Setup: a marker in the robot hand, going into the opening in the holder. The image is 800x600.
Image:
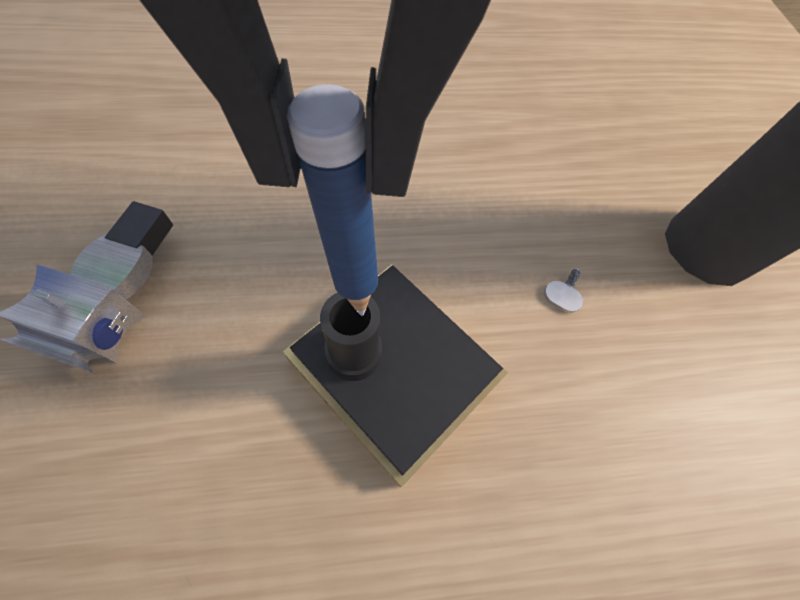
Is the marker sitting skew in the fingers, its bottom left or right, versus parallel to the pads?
right
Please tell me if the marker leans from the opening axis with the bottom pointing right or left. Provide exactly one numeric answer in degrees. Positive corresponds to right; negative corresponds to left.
+3
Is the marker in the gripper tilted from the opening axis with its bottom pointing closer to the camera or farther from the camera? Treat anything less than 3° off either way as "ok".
ok
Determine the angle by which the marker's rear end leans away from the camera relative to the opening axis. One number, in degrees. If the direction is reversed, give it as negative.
+2
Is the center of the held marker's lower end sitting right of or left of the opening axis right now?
right
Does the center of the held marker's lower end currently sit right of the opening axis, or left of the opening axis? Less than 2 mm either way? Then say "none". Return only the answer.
right
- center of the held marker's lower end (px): (361, 313)
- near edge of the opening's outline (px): (351, 335)
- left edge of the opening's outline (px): (329, 317)
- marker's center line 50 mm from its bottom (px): (349, 245)
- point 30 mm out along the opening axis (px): (346, 283)
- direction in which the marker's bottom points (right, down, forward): [-0.01, 0.46, 0.89]
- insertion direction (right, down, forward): [-0.07, 0.43, 0.90]
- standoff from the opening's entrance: 1.6 mm
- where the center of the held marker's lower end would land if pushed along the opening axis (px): (362, 315)
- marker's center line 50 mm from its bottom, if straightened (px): (359, 249)
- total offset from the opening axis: 5.0 mm
